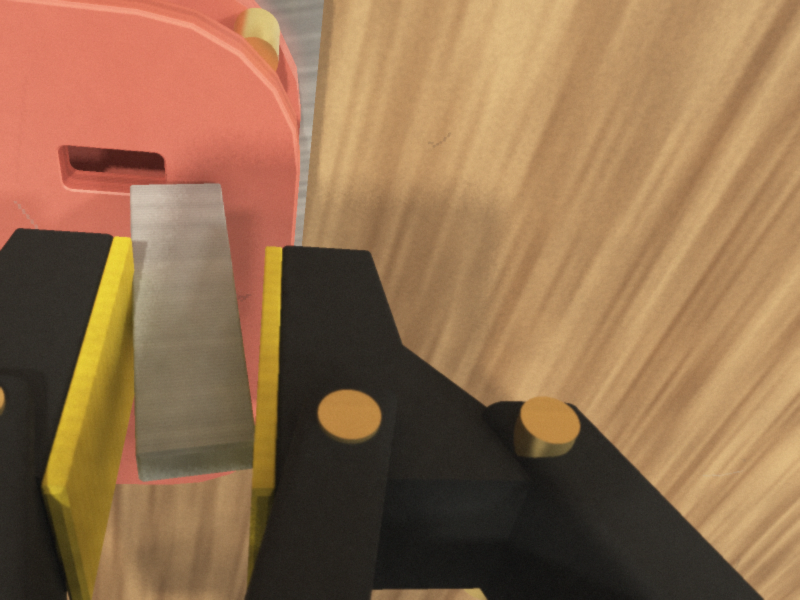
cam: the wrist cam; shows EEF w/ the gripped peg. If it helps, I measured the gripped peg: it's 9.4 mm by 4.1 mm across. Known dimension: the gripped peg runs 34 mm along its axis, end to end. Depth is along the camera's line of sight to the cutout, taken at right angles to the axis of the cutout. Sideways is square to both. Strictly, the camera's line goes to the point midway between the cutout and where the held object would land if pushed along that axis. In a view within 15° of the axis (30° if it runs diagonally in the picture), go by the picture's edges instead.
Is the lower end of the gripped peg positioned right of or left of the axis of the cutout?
Right
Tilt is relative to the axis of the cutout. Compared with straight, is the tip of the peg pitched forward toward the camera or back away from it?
The tip is pitched forward toward the camera.
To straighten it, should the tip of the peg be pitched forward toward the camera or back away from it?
The tip should be pitched back away from the camera.
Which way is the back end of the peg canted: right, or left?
It's canted right.
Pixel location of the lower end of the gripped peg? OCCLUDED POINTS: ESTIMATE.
x=176, y=196
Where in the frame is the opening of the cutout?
x=112, y=172
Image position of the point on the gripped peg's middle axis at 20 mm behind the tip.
x=187, y=334
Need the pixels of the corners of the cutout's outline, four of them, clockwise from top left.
x=56, y=145, x=163, y=154, x=165, y=196, x=63, y=189
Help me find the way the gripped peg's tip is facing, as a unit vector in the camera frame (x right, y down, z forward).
[-0.24, -0.73, 0.65]
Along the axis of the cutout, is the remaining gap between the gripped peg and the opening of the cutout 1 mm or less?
Yes
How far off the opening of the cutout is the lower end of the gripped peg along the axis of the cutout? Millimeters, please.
1.0 mm
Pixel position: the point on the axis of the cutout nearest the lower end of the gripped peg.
x=111, y=177
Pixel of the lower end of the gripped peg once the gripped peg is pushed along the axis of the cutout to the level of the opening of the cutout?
x=177, y=191
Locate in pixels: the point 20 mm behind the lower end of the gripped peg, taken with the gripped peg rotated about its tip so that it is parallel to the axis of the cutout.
x=150, y=323
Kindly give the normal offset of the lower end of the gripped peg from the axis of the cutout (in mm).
6.9 mm
